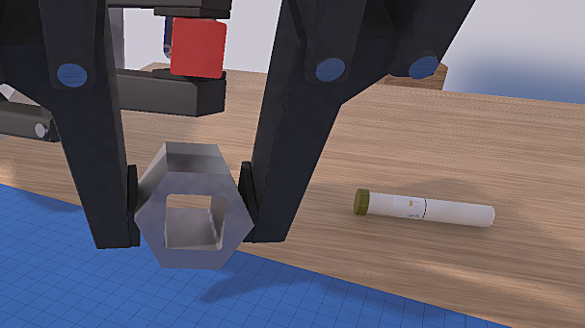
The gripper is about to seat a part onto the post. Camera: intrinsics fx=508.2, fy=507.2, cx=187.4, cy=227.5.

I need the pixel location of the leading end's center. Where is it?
(187, 185)
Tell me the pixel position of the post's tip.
(198, 49)
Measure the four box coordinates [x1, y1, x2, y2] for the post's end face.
[169, 18, 227, 78]
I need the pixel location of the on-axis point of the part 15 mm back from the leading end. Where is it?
(191, 206)
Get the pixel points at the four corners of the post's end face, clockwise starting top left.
(173, 18), (227, 23), (221, 78), (169, 74)
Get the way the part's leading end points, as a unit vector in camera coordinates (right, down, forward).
[-0.06, -0.41, 0.91]
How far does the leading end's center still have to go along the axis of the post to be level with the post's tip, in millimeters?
Can't tell exactly from nearly end-on: probably 0 to 3 mm. A look from the side would settle it.
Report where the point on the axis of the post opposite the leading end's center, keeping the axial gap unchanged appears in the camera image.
(198, 49)
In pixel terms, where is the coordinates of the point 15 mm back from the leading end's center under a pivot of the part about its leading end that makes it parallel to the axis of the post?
(189, 205)
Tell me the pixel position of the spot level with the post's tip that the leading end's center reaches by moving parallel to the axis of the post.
(187, 183)
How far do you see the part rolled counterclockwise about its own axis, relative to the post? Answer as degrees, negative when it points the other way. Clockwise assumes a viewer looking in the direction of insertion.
1.0
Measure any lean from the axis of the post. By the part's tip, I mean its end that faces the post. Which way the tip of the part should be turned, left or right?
It should be turned to the right.
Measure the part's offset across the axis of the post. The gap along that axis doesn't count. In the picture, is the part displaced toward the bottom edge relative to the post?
Yes
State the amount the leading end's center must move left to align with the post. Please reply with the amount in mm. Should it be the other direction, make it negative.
-2.5
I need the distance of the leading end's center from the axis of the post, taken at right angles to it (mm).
34.1
